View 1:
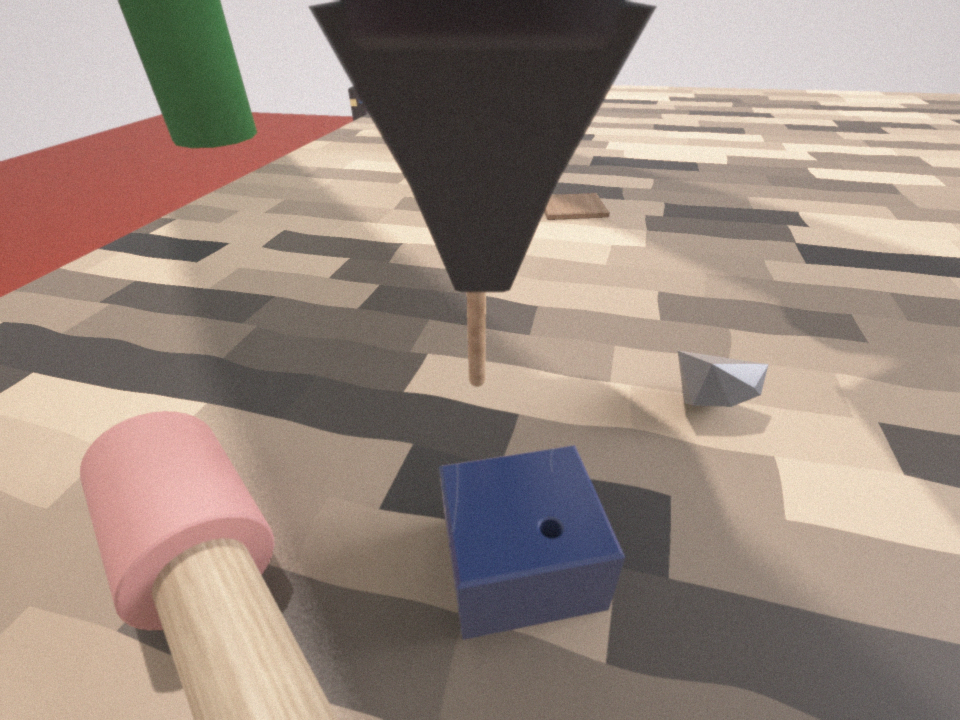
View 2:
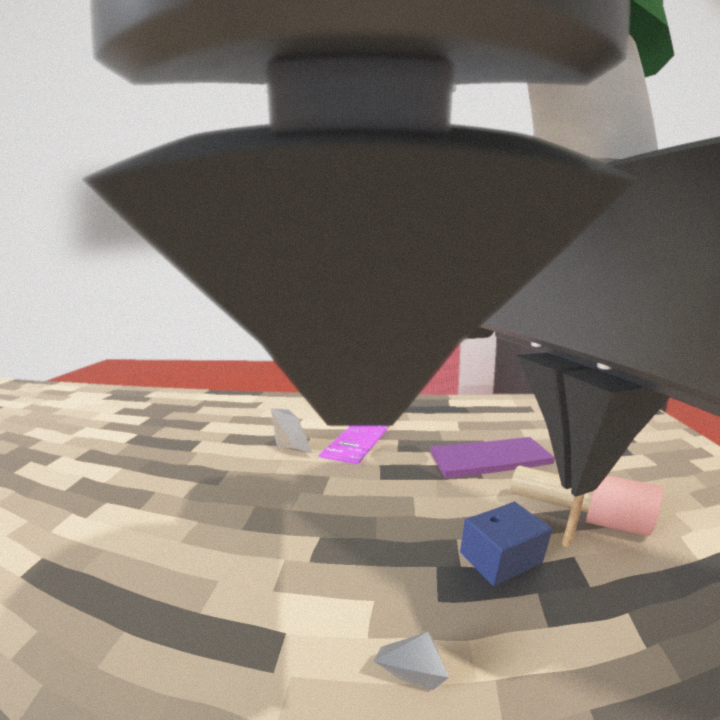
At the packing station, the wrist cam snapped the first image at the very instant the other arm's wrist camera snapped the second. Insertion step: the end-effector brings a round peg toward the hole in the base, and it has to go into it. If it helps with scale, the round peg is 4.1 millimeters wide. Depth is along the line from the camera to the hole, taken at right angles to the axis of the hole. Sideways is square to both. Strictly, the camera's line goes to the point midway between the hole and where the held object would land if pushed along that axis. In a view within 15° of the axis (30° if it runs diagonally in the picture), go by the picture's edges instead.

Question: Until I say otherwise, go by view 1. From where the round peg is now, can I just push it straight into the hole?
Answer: Not yet. Shift the round peg 16.8 mm right and 35.4 mm closer to the camera. Then guide it straight in.
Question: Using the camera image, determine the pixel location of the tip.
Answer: [477, 384]
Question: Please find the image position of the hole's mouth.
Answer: [550, 527]
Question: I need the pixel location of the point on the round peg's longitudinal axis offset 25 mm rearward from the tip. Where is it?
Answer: [476, 296]
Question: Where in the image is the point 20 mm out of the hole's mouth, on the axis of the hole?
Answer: [558, 460]
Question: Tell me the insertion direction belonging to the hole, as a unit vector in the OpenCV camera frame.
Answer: [0.02, 0.78, 0.63]
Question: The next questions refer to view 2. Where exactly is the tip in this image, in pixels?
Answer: [566, 545]
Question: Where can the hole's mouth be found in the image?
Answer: [495, 519]
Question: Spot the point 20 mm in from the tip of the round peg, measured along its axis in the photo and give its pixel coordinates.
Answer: [576, 506]
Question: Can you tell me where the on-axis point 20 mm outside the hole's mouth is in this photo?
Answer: [501, 483]
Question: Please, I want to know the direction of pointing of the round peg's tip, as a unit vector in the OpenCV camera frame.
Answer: [0.03, 0.98, 0.22]
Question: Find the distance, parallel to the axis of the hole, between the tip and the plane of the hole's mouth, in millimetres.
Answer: 6.0 mm
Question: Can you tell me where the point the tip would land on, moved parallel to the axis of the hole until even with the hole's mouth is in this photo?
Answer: [562, 556]
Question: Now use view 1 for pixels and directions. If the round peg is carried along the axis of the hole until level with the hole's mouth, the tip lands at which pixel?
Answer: [477, 402]
